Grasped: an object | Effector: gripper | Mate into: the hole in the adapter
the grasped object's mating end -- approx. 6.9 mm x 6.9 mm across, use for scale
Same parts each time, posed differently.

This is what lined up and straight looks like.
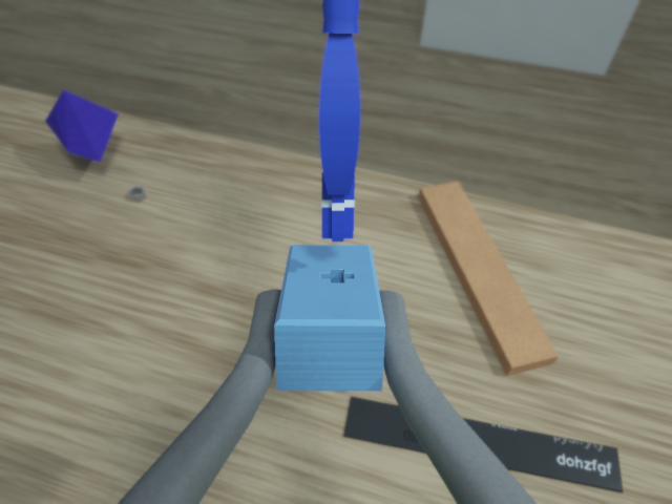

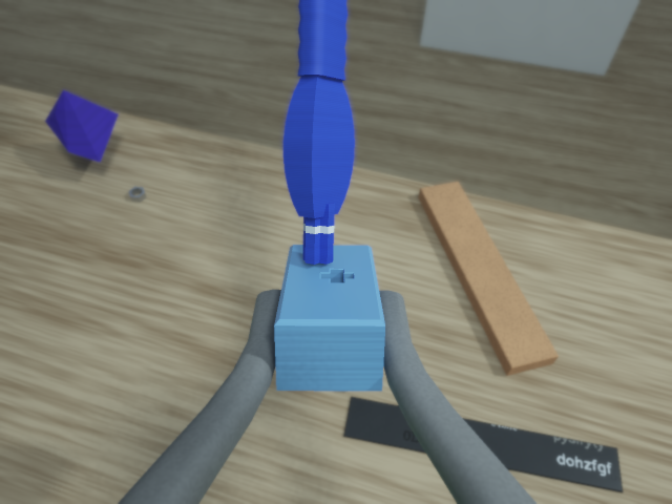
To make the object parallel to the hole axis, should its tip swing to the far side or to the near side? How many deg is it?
11° to the far side
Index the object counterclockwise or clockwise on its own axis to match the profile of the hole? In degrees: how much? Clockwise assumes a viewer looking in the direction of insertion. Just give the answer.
32° counterclockwise
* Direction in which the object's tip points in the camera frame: [-0.03, 0.98, 0.20]
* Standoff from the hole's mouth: 0.8 mm

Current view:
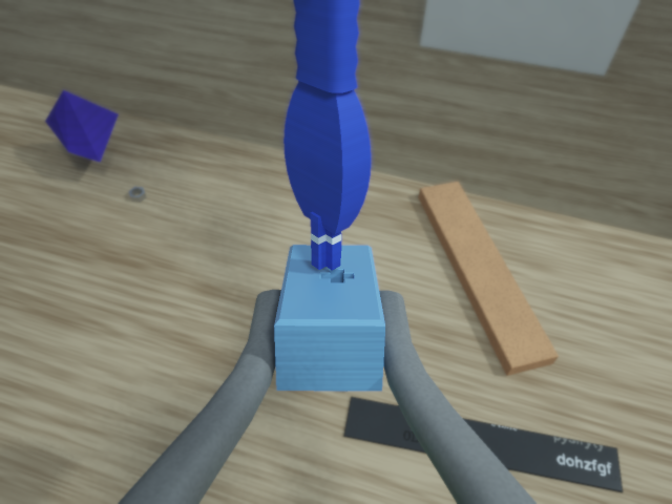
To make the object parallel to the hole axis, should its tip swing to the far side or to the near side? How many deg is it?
13° to the near side
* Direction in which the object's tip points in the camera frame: [-0.01, 0.81, 0.58]
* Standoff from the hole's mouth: 2.1 mm
